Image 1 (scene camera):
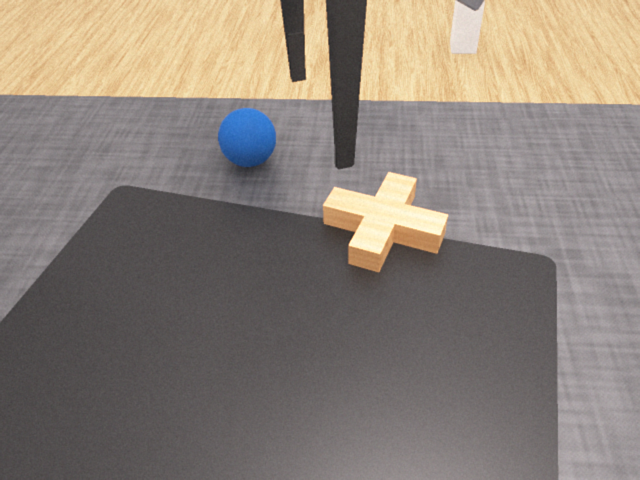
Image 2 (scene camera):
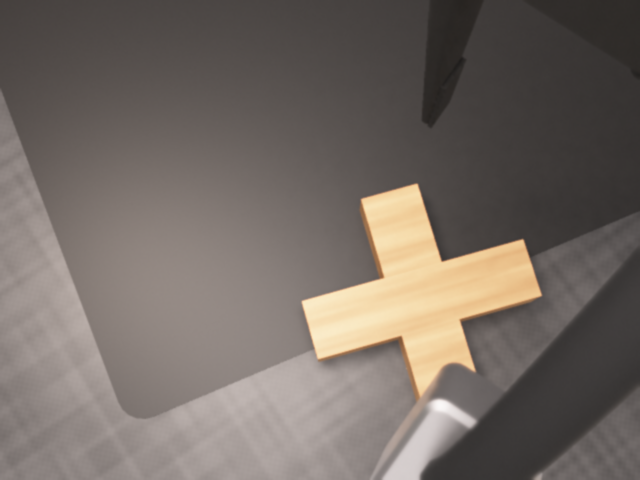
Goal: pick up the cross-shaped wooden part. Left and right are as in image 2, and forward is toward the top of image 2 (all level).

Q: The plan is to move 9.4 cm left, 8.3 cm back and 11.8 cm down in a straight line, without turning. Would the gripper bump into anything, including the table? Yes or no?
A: Yes
